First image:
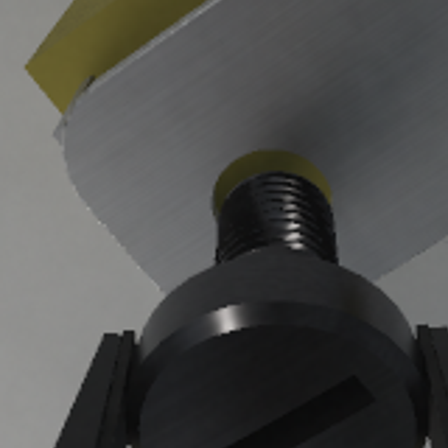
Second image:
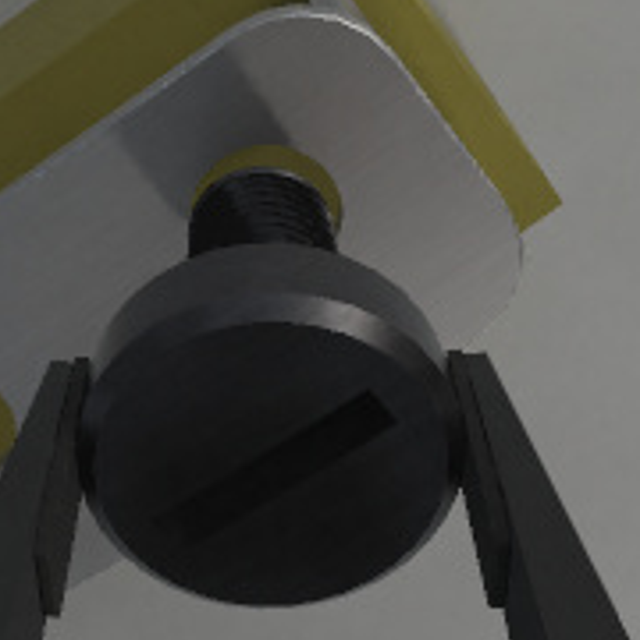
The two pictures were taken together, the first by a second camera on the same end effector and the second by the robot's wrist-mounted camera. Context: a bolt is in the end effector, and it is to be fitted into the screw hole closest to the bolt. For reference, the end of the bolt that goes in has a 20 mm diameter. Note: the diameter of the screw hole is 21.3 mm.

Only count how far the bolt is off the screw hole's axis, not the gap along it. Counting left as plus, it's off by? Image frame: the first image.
-0.9 mm
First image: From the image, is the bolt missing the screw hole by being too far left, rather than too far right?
No
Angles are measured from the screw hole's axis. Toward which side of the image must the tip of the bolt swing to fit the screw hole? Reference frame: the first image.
Right
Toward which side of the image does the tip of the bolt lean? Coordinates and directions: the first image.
Left
